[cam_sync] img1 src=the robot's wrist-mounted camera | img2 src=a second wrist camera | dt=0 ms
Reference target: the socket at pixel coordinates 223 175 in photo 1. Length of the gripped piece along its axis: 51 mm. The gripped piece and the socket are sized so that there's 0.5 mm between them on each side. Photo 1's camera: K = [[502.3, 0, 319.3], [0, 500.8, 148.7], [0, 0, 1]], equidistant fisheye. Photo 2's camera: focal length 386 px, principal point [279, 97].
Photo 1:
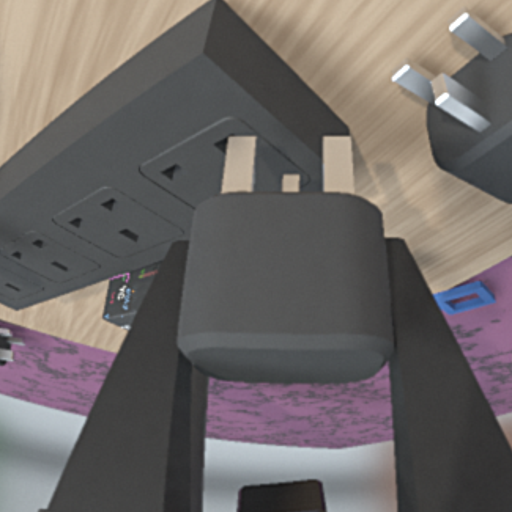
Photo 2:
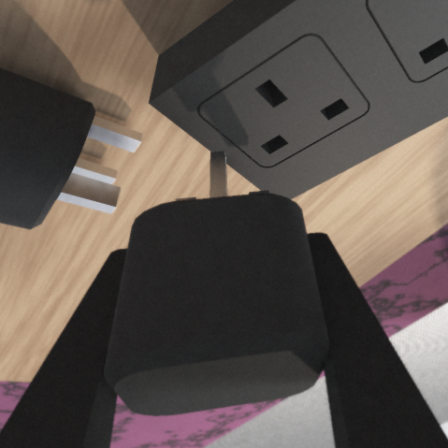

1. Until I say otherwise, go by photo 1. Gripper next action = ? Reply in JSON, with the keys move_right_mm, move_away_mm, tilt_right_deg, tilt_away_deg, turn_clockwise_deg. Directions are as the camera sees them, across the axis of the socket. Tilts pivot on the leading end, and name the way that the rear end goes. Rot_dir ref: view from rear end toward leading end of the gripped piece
{"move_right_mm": -17.9, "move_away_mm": 19.2, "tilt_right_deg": 0, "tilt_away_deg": 0, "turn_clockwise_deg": -36}
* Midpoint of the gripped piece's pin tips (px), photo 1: [290, 165]
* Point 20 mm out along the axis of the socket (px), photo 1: [215, 235]
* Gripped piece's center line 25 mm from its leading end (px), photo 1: [288, 254]
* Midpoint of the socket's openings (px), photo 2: [286, 109]
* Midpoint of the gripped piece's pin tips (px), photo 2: [220, 177]
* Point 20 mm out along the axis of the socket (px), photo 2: [297, 161]
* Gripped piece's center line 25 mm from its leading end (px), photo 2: [221, 257]
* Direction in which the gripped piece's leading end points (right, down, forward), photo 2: [-0.13, -0.62, 0.77]
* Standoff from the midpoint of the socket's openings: 9 mm
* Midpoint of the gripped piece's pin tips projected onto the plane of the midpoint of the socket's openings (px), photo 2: [220, 154]
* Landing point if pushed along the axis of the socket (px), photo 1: [291, 138]

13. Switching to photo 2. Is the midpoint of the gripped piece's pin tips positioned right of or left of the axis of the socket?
Left
